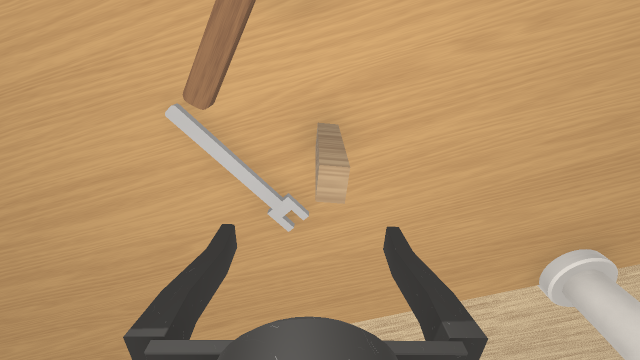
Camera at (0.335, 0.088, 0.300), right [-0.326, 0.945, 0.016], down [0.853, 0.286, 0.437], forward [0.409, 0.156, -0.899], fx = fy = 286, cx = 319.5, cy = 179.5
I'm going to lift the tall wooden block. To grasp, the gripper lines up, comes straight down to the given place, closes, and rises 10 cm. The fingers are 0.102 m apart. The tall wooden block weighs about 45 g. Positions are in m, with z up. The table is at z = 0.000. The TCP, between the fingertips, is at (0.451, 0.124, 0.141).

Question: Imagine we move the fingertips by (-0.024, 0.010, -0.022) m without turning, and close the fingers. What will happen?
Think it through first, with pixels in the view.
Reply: Open fingertips: (263, 195) and (404, 197)
Their height above the table: 0.119 m
Way in: clear.
Between the pads: nothing. They close 0.004 m short of it.
Answer: The fingers miss it, and close on air.
